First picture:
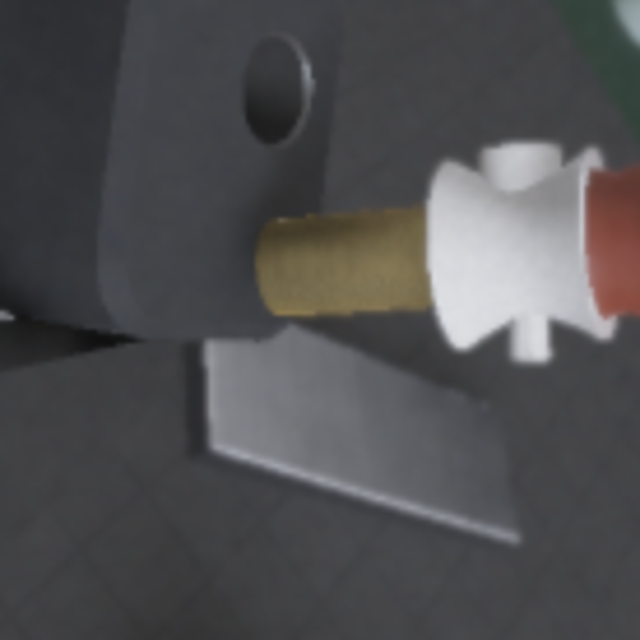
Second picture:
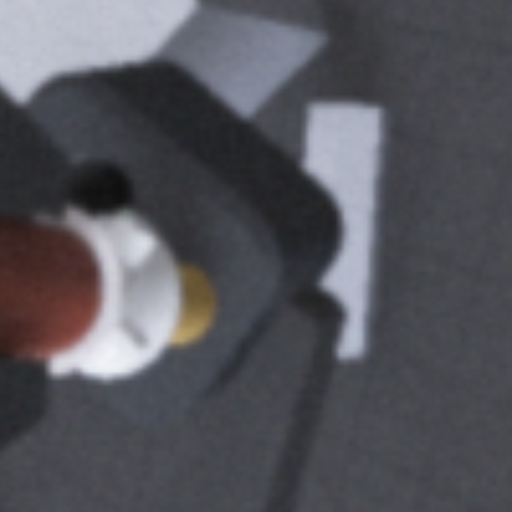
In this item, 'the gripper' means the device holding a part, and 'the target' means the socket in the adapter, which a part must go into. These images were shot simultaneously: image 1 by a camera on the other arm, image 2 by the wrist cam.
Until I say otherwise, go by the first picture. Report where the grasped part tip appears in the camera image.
(275, 268)
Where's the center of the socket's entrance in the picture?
(278, 90)
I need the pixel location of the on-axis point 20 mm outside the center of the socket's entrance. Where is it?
(506, 100)
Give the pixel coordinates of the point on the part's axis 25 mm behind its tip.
(598, 243)
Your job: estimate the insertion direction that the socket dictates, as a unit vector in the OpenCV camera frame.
[-0.91, -0.08, 0.41]
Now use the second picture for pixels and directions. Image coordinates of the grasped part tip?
(180, 303)
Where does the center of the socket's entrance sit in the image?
(94, 199)
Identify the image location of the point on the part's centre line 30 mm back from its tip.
(14, 286)
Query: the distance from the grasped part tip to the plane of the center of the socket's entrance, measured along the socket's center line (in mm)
2.6 mm
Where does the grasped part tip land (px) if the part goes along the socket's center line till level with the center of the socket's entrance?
(191, 297)
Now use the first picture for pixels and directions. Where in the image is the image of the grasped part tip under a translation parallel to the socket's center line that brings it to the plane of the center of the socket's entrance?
(249, 264)
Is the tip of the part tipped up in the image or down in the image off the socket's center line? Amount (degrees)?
Down, 9 degrees
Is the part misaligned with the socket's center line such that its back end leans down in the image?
No
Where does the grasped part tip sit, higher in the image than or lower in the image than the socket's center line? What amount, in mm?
Lower, 13.6 mm
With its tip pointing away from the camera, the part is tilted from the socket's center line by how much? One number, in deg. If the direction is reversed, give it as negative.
-12
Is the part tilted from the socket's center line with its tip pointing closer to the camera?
Yes
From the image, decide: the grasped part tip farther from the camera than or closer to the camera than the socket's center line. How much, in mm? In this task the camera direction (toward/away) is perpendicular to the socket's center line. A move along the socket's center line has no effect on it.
Closer, 2.1 mm
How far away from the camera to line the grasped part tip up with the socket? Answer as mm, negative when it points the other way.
2.1
